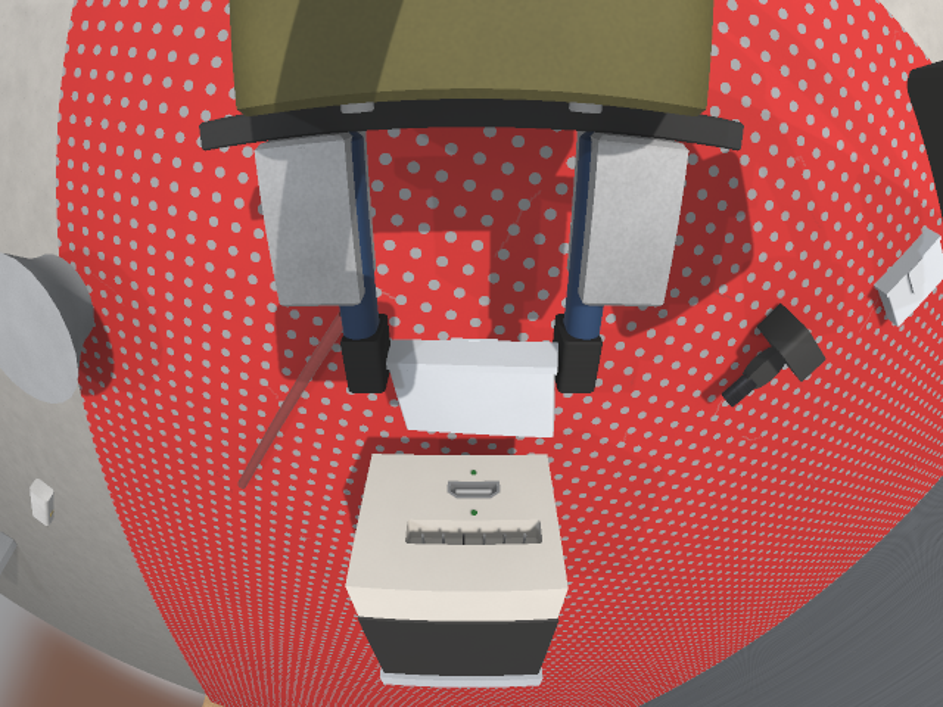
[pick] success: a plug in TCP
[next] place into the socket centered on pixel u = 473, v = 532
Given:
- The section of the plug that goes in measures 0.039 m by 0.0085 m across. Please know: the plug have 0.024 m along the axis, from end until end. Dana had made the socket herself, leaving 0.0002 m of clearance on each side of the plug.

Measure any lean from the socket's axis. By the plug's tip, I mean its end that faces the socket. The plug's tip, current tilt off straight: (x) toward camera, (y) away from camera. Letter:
y
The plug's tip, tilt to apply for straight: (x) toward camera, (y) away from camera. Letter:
x
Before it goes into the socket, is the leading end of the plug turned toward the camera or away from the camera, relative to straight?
away
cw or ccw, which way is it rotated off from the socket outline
cw
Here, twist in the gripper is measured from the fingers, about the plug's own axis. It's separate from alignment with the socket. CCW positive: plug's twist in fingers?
-10°
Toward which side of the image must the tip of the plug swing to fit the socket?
Left
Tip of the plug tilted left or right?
Right
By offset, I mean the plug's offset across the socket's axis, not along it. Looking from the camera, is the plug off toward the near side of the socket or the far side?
Far side
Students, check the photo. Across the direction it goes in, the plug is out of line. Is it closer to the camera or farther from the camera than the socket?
Farther
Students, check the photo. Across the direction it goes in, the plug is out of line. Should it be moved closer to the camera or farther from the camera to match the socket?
Closer
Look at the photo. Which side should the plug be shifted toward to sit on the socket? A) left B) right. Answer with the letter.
A
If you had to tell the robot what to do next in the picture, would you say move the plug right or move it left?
I'd say move it left.
